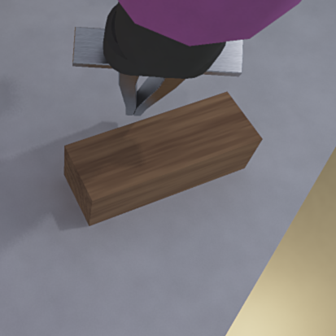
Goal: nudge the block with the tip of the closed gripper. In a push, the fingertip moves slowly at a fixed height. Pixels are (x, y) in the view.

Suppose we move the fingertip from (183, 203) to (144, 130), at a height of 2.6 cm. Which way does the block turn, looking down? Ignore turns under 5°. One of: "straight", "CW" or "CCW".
CW
